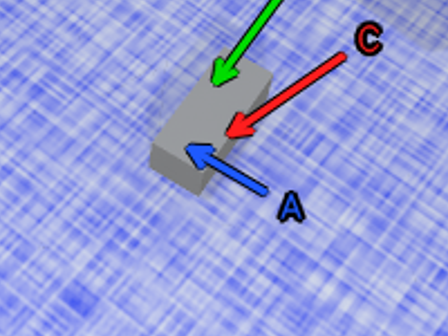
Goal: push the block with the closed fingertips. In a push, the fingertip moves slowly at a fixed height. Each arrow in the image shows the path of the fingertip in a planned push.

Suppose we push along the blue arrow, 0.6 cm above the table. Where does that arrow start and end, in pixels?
From (264, 191) to (190, 148)

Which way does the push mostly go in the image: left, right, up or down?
left

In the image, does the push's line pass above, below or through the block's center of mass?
Below it

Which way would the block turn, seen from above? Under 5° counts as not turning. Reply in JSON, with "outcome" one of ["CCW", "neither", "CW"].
{"outcome": "CW"}
